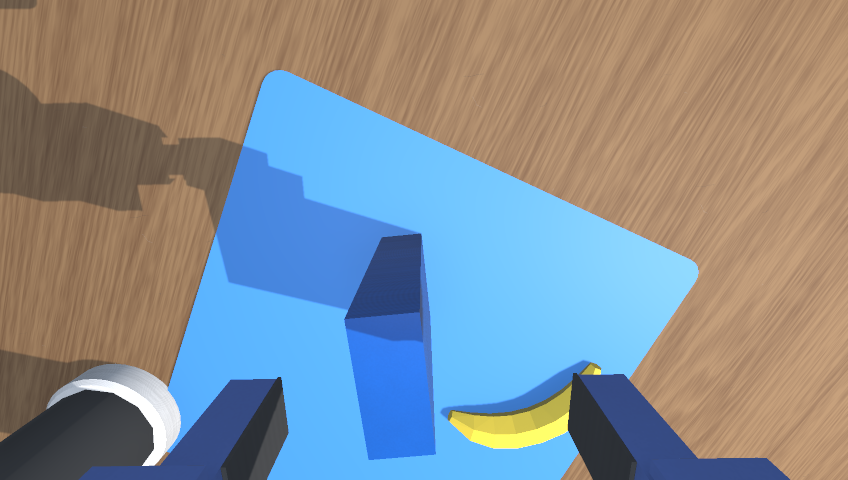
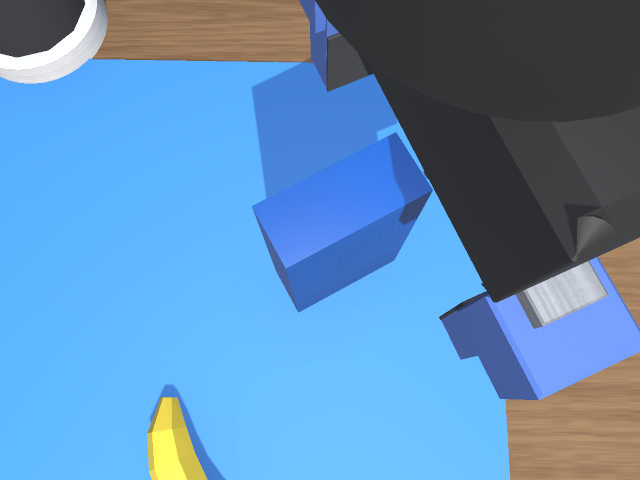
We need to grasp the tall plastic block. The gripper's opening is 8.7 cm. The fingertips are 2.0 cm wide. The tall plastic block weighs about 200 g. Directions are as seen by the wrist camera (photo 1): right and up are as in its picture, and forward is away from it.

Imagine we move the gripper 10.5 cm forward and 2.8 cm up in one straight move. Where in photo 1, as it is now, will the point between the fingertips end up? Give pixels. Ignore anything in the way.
(425, 277)

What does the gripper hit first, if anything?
The tall plastic block

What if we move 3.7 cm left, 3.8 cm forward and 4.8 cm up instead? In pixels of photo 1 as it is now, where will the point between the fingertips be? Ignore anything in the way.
(337, 243)

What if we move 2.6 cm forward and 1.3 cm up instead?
(426, 336)

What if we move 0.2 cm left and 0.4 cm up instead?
(421, 390)
